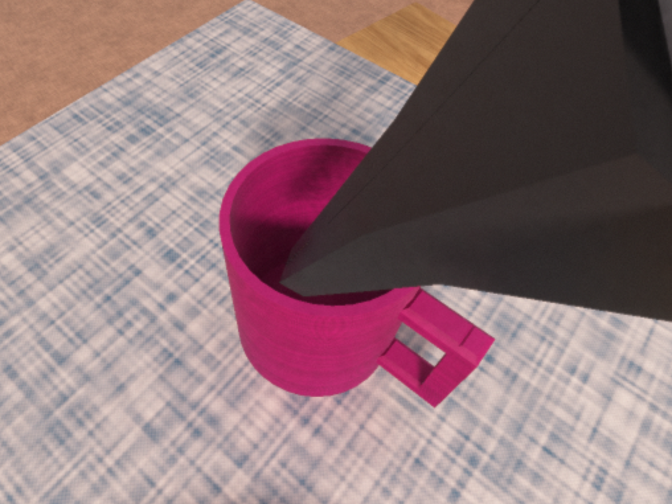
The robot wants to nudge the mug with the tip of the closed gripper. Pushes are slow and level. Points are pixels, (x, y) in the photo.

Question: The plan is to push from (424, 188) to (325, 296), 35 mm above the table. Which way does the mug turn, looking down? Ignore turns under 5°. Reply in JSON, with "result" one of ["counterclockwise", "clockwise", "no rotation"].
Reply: {"result": "no rotation"}
